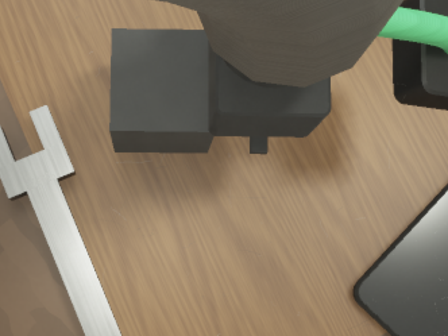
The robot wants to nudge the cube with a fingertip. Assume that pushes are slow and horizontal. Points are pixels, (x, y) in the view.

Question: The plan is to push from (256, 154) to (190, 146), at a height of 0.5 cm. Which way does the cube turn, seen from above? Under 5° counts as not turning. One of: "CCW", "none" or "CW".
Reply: CW
